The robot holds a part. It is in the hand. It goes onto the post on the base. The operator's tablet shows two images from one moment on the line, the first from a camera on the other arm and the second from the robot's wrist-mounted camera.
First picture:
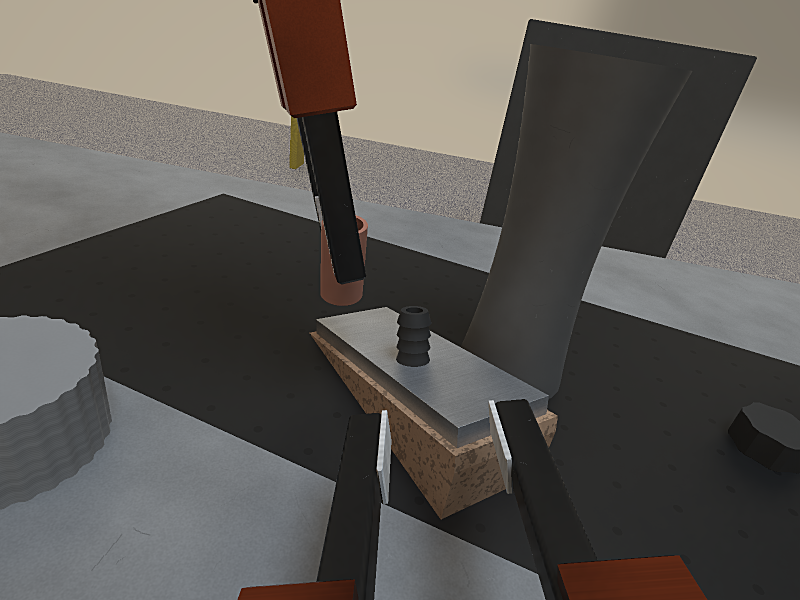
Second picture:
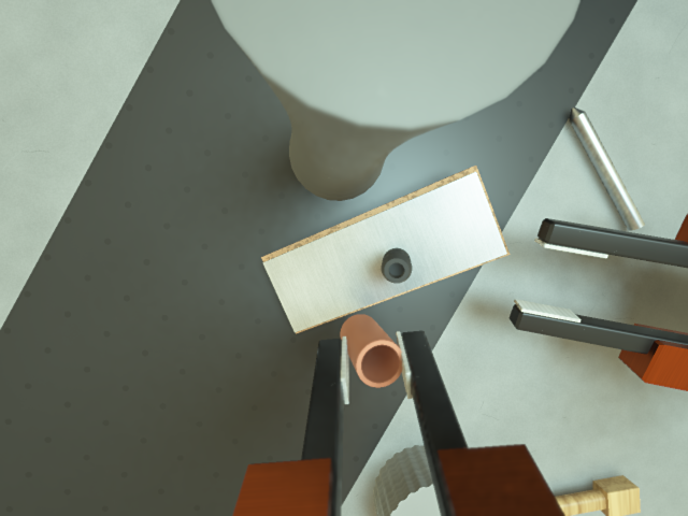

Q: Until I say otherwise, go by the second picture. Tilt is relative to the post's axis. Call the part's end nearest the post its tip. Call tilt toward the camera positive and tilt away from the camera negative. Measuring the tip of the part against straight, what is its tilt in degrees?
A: -5°
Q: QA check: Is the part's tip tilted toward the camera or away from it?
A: The tip is tilted 5° away from the camera.
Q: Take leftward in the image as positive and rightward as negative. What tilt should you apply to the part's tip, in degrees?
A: -18°
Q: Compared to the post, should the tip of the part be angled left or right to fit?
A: Right.
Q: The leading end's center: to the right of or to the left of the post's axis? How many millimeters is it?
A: 11 mm left
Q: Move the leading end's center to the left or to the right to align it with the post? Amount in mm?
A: 11 mm right
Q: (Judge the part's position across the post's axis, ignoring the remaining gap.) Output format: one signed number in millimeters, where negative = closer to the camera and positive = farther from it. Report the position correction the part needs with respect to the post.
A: -30
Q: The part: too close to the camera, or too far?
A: Too far
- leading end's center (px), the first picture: (341, 293)
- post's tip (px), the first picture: (414, 310)
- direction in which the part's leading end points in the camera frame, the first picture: [-0.11, 0.80, 0.58]
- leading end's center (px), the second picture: (359, 333)
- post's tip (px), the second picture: (396, 270)
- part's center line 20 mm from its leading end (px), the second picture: (371, 350)
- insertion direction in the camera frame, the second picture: [0.14, -0.17, 0.97]
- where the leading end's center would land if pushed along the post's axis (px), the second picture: (360, 330)
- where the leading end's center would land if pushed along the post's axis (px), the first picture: (341, 300)
